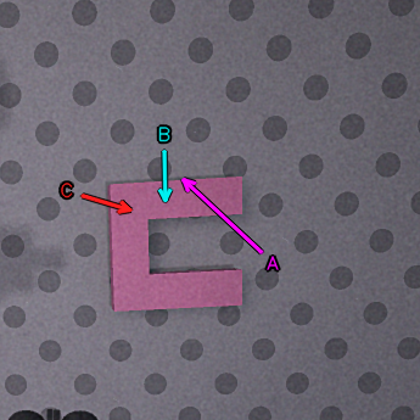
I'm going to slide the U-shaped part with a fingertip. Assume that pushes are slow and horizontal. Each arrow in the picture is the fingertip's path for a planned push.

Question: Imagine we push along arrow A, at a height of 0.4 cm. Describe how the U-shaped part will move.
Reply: It slides, and turns counterclockwise by about 40° (seen from above).
